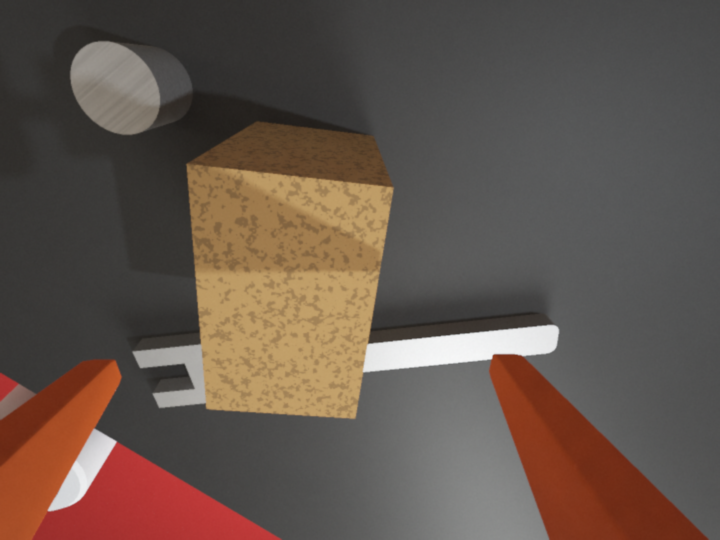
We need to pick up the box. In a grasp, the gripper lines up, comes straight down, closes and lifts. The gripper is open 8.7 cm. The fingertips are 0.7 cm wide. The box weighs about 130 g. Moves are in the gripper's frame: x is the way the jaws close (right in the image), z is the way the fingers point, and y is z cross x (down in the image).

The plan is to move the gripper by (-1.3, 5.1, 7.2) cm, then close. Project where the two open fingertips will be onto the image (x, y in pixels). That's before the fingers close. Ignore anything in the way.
(203, 346) and (393, 344)

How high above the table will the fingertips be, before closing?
6.4 cm

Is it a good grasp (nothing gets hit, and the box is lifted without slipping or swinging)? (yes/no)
yes

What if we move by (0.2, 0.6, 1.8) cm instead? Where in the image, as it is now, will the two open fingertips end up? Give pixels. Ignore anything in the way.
(166, 340) and (474, 336)

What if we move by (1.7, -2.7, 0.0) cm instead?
(165, 265) and (591, 261)

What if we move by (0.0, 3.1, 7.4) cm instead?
(226, 306) and (424, 304)

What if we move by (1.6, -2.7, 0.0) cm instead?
(164, 264) and (587, 261)

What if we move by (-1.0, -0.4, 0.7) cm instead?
(88, 338) and (445, 333)

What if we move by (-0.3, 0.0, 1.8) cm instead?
(139, 324) and (458, 320)
